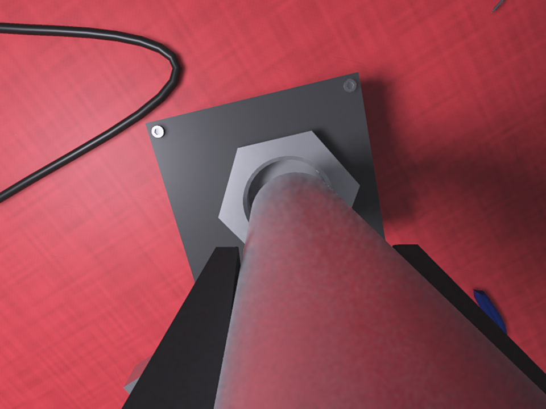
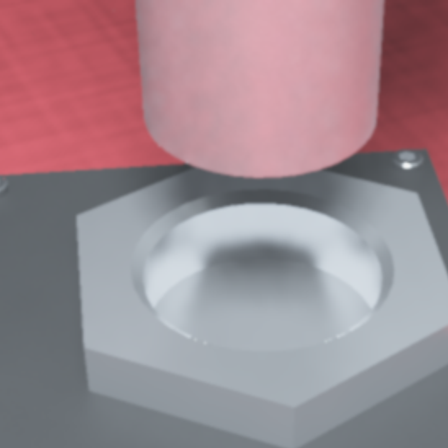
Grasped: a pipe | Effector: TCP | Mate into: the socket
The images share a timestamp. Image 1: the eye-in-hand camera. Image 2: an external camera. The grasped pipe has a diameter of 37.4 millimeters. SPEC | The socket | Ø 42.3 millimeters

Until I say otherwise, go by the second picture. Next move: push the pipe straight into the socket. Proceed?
Yes. It's lined up and straight, so guide it straight in.
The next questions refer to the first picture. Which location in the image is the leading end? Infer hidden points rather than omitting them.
(295, 216)
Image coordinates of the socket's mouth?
(288, 201)
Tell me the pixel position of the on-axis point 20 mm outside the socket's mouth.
(291, 211)
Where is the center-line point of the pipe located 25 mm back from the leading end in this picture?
(301, 235)
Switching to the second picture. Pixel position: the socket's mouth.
(263, 264)
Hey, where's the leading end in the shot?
(260, 111)
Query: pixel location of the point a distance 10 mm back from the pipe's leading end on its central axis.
(260, 56)
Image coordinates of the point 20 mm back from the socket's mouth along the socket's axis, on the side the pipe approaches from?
(263, 169)
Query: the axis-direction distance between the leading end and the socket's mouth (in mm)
30.3
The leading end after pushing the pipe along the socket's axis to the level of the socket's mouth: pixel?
(260, 260)
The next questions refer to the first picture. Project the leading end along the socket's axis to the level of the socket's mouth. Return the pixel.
(290, 200)
